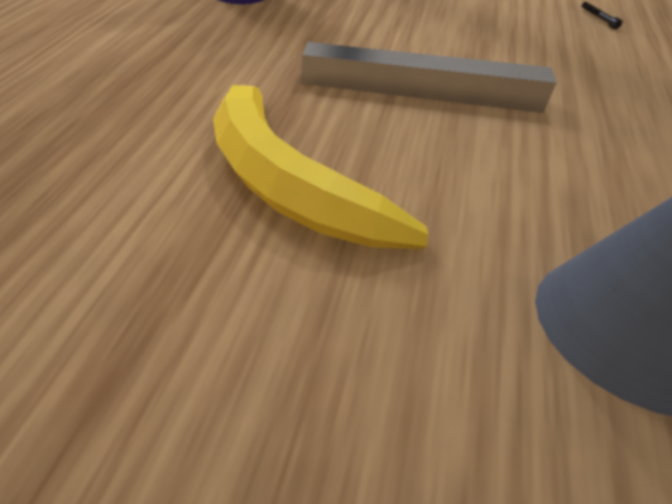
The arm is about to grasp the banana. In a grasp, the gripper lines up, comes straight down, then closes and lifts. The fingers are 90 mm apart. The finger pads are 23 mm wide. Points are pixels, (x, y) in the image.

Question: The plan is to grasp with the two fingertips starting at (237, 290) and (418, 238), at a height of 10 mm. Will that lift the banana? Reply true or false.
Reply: false
